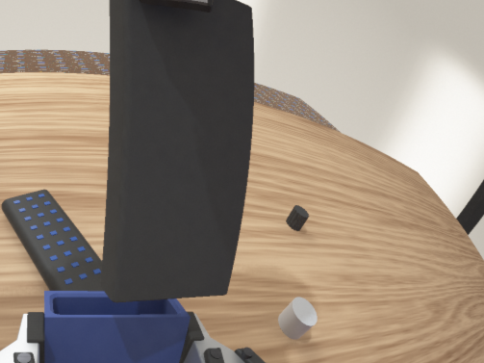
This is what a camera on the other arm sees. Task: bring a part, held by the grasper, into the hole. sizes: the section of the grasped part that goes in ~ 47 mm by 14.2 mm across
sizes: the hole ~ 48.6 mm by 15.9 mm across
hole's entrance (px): (115, 303)
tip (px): (166, 290)
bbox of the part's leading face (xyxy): [100, 280, 226, 302]
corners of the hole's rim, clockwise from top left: (52, 294), (166, 294), (180, 312), (53, 313)
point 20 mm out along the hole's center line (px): (120, 254)
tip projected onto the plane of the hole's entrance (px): (161, 317)

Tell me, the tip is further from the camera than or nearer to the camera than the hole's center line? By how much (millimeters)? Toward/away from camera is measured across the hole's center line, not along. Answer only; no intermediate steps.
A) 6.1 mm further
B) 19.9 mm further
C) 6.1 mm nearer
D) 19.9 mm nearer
C

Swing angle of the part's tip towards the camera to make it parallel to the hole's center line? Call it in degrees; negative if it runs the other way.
0

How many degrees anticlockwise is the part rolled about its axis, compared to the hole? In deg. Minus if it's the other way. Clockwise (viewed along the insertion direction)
8

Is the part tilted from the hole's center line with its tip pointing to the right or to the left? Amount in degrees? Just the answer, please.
0°
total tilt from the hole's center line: 0°
